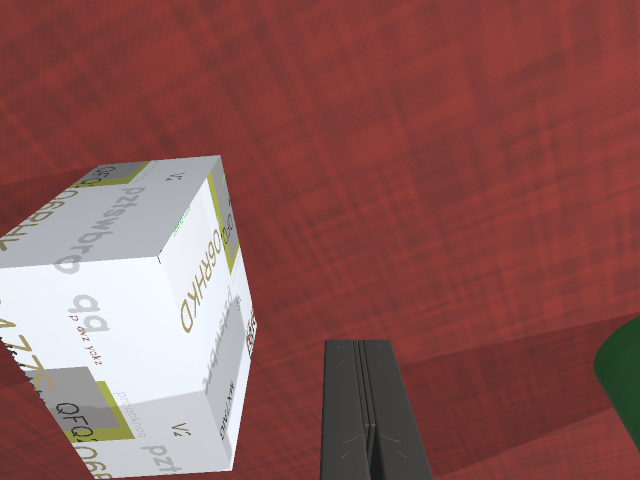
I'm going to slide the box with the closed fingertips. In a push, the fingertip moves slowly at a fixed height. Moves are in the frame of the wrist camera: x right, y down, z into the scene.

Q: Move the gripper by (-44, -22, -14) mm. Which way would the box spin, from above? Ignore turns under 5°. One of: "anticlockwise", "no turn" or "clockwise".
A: anticlockwise

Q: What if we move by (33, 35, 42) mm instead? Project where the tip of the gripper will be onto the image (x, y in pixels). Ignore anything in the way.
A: (440, 427)

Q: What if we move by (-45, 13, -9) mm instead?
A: (142, 441)
